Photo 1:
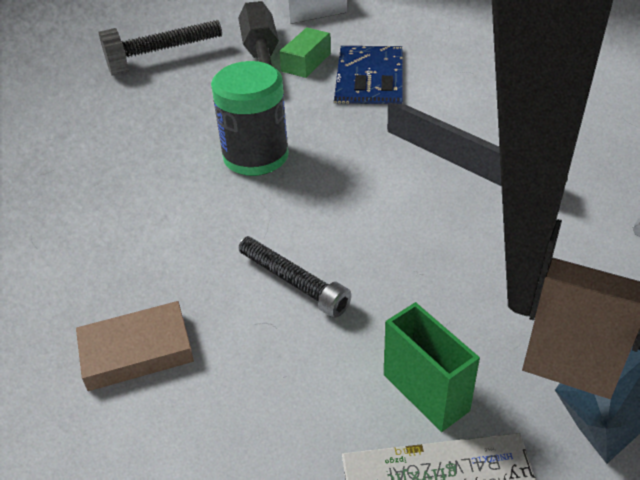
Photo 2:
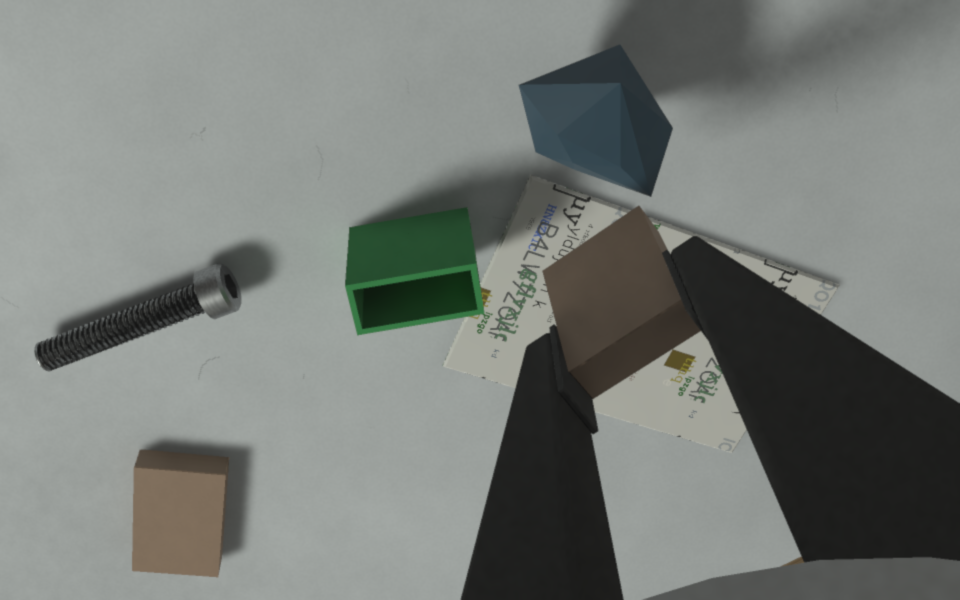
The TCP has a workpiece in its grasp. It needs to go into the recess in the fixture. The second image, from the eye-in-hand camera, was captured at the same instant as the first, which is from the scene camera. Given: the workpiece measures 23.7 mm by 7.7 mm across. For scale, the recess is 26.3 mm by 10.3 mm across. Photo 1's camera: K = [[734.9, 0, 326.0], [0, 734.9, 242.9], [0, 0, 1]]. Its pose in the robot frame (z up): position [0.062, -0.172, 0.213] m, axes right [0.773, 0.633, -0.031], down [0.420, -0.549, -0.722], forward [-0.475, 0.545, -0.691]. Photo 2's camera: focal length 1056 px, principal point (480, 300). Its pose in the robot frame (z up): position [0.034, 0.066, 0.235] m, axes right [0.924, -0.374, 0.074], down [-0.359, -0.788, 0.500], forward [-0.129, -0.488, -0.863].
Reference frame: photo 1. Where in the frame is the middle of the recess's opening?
(431, 338)
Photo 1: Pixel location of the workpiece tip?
(568, 374)
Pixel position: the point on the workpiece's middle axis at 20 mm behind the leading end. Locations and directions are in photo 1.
(583, 327)
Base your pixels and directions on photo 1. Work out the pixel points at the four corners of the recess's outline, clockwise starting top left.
(391, 321), (415, 306), (473, 356), (449, 374)
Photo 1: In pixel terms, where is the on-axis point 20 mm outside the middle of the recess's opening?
(436, 295)
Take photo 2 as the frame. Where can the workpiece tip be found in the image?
(600, 251)
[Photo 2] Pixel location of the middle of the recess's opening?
(415, 300)
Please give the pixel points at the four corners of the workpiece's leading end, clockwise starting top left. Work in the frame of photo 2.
(541, 270), (638, 204), (658, 231), (563, 295)
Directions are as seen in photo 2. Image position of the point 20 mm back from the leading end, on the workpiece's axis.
(618, 300)
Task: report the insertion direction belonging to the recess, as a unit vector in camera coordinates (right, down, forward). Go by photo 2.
[-0.07, -0.50, 0.86]
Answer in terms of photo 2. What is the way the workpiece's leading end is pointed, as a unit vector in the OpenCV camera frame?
[-0.07, -0.50, 0.86]
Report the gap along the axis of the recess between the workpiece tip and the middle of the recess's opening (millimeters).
14
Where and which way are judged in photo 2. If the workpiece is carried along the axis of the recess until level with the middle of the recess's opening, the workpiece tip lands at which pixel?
(589, 221)
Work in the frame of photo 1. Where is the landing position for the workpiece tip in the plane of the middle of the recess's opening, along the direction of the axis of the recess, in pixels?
(558, 403)
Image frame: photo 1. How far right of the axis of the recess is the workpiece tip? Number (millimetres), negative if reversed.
40
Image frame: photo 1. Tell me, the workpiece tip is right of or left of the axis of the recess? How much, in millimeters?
40 mm right
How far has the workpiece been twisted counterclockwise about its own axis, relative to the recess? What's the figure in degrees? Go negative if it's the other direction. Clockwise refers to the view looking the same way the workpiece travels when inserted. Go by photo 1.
28
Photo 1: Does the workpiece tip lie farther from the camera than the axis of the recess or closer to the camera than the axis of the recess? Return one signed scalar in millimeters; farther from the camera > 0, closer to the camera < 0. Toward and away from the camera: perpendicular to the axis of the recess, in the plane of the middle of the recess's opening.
-13
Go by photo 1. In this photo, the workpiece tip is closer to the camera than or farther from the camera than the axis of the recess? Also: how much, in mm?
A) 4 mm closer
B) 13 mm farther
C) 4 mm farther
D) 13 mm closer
D
